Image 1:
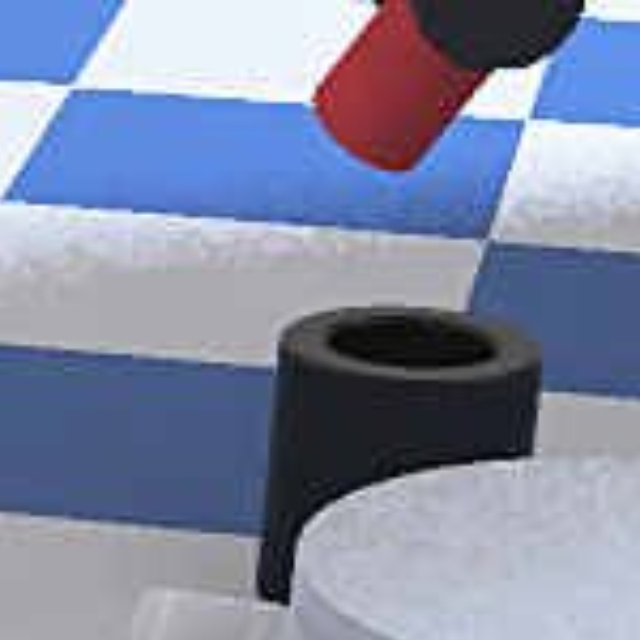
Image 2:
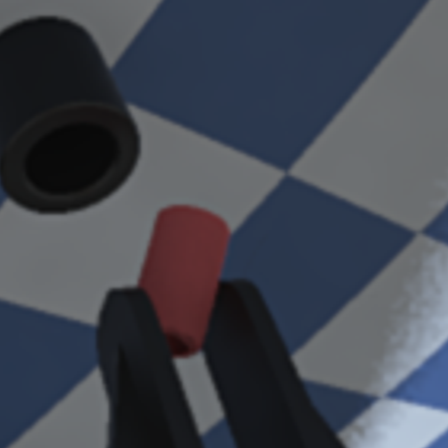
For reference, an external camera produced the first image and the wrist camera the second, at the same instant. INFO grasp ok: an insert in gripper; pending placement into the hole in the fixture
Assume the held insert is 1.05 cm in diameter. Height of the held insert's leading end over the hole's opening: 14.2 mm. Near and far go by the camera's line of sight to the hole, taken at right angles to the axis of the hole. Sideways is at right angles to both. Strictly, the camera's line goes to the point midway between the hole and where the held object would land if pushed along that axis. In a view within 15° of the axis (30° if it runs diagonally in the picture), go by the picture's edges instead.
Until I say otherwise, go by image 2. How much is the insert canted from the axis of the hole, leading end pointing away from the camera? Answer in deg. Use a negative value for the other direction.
-7
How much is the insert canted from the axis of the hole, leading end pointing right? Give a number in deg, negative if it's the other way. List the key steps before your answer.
Leading end at (192, 225)
10 mm back along its center line: (175, 292)
If it were straight, that would be at (217, 280)
The difference has a component of 43.4 px left
At about 7.73 px/mm, that's 43.4 / 7.73 = 5.6 mm
Its back end leans asin(5.6 / 10) = 34° that way, so its leading end points right
=> +34
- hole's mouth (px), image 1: (412, 341)
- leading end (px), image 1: (366, 126)
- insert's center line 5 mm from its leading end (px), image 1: (401, 82)
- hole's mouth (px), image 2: (71, 162)
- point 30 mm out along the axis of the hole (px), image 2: (131, 328)
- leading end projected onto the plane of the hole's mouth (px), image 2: (160, 155)
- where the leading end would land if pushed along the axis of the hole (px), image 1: (349, 294)
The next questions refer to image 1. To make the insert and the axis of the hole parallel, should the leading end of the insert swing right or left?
right
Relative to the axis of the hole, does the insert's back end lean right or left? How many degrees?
right, 30 degrees
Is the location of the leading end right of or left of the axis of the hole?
left
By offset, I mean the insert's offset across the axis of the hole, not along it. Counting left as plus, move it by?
-5.4 mm
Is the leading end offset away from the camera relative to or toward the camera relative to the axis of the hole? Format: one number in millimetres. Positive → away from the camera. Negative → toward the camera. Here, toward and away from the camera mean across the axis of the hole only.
+12.5
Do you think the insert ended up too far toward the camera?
No
